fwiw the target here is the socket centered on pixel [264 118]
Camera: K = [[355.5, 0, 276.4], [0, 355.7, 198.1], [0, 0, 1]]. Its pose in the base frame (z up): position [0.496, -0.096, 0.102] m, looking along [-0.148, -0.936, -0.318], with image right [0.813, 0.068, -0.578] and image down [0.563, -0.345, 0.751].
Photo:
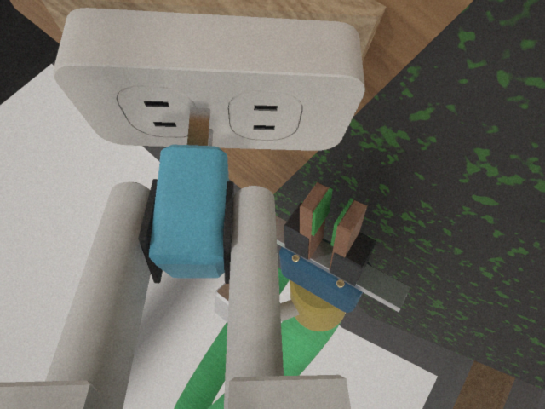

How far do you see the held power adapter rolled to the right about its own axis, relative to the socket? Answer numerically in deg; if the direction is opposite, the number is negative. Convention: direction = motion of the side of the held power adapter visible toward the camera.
+1.6
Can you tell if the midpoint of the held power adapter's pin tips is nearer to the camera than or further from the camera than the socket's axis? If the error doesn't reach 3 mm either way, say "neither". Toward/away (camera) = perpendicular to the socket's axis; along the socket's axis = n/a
Nearer
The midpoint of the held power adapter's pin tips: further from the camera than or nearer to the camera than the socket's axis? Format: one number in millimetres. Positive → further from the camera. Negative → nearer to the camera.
-3.8
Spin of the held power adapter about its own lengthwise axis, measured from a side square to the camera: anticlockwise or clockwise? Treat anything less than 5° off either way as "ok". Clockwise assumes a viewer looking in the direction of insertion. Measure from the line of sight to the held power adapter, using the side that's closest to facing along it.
Anticlockwise
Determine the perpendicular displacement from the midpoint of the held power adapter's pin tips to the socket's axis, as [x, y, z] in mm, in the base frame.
[17.2, -5.1, -12.5]
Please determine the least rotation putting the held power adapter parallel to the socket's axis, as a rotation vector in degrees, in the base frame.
[0, 0, 0]
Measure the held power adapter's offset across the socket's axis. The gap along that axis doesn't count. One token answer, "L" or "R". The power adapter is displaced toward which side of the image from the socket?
L
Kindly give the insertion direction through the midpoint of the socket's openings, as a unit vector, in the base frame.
[-0.59, 0.01, -0.81]
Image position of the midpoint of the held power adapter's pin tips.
(202, 119)
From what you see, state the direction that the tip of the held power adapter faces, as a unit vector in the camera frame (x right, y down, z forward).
[-0.01, -0.94, 0.34]
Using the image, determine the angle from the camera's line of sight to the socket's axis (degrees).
57.4°
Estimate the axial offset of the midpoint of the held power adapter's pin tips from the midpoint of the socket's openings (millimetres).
4.4 mm
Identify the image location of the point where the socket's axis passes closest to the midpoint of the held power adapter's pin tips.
(264, 129)
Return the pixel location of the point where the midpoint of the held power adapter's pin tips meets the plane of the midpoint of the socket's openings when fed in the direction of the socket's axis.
(203, 108)
